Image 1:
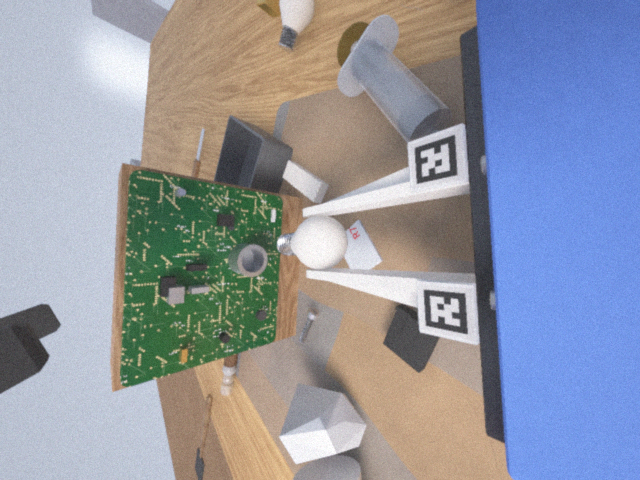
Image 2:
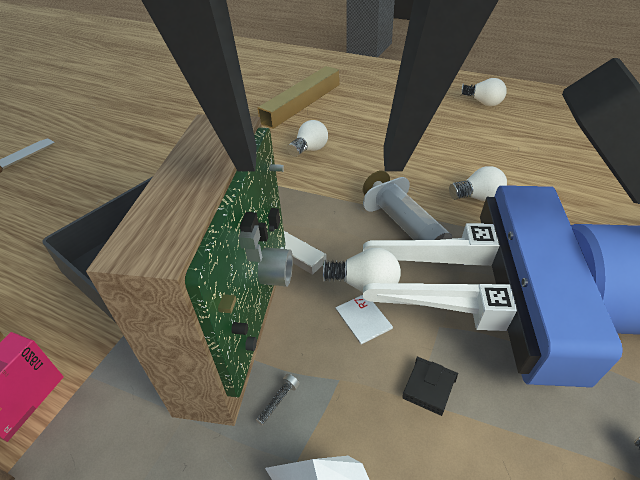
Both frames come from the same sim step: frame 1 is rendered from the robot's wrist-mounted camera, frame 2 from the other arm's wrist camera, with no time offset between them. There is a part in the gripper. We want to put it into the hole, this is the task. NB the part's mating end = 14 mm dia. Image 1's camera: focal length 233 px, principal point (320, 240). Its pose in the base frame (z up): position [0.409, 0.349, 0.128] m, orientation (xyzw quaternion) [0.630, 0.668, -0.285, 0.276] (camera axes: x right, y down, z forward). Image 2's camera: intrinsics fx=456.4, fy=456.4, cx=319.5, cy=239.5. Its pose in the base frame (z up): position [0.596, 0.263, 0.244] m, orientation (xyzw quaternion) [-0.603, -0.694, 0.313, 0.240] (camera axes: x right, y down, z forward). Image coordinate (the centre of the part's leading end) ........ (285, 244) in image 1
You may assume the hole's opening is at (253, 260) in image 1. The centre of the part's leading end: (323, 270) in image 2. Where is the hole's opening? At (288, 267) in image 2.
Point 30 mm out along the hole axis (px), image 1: (278, 266)
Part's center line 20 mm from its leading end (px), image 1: (306, 243)
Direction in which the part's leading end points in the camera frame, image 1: [-0.71, 0.05, 0.71]
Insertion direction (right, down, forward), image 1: [-0.68, -0.05, 0.73]
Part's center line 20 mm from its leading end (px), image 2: (356, 271)
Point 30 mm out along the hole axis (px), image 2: (341, 272)
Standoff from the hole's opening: 17 mm
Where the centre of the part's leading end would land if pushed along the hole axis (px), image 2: (294, 267)
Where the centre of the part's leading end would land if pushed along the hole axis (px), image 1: (271, 242)
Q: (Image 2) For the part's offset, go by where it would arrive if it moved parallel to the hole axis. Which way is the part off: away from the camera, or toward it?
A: away
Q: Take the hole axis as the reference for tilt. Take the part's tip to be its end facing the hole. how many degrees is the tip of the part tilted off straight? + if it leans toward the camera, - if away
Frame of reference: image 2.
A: +5°
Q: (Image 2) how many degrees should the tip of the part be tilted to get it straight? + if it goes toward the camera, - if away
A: -5°
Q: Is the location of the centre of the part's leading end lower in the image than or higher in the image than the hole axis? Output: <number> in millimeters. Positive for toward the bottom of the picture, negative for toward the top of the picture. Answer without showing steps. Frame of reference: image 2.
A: 0
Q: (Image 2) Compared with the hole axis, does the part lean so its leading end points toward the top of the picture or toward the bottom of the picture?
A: Down
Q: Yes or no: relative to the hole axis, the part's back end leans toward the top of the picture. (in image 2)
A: Yes
